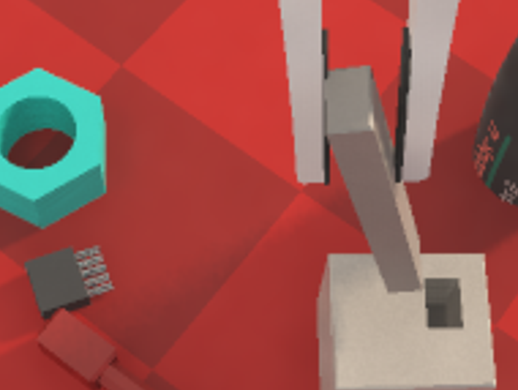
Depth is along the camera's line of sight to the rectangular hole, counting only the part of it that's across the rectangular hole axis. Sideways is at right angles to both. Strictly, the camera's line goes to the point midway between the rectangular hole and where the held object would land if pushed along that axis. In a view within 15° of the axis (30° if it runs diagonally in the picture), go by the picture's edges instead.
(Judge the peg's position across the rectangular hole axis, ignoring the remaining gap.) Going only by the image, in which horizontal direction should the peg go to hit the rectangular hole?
Rightward
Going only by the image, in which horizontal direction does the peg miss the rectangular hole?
Leftward
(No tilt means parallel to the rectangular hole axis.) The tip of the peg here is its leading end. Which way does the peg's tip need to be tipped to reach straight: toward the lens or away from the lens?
Toward the lens, by 8°.
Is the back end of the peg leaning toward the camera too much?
Yes
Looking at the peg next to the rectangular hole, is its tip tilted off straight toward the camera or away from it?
Its tip is tilted off away from the camera.
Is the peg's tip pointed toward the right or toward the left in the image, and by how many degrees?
Toward the right, 12°
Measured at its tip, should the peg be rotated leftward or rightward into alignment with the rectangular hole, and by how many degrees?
Leftward, 12°
